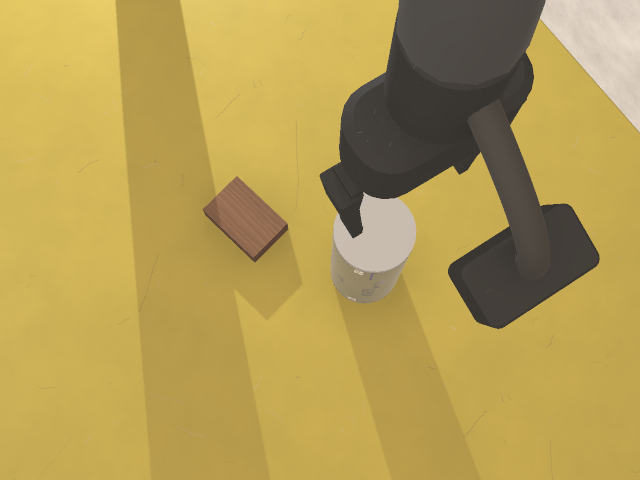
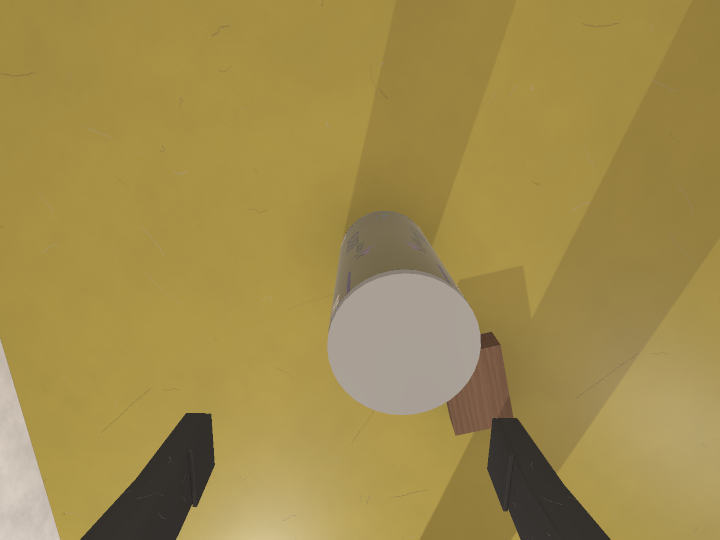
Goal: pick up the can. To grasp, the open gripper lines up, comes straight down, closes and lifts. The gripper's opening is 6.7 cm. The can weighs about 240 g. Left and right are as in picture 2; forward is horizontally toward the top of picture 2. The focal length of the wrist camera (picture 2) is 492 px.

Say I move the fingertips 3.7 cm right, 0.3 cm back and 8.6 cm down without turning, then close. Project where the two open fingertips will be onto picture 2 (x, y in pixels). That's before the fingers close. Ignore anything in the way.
(363, 320) and (524, 323)

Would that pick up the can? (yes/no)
no

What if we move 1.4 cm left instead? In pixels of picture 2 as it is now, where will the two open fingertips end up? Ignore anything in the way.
(154, 439) and (430, 443)

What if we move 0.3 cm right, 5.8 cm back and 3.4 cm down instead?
(263, 527) and (458, 530)

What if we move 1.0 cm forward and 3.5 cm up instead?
(150, 512) and (546, 517)

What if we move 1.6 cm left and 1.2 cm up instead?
(124, 472) and (430, 477)

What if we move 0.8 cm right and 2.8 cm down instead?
(266, 383) and (491, 386)

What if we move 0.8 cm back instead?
(216, 467) and (487, 471)
